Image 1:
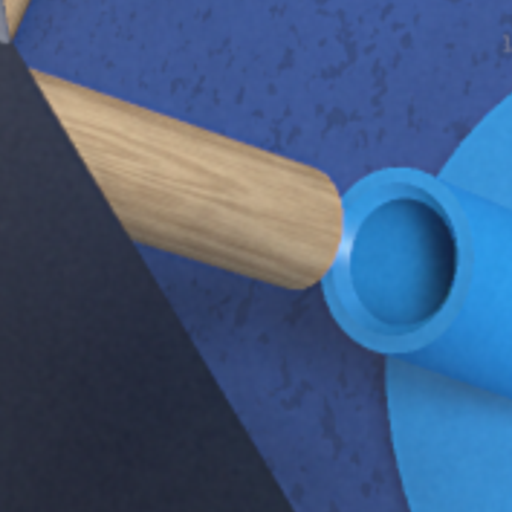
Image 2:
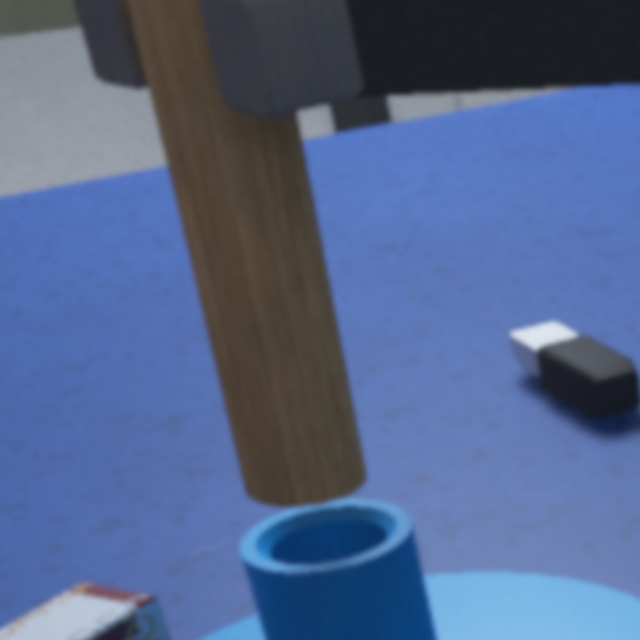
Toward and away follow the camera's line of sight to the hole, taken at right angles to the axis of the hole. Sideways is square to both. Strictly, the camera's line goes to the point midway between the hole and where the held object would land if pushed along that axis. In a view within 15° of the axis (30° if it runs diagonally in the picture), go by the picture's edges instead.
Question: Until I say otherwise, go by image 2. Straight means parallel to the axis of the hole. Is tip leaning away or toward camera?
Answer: away
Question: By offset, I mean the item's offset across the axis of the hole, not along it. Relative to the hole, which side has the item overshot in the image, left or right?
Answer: Left
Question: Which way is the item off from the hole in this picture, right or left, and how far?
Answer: Left, 1.0 mm
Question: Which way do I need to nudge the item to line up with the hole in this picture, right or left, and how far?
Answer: Right, 1.0 mm
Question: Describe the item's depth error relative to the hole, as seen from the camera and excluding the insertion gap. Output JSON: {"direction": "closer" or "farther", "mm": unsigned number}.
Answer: {"direction": "closer", "mm": 5.5}
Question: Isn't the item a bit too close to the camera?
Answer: Yes
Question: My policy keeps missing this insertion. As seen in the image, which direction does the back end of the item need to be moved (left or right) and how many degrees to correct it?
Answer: Left, 2 degrees
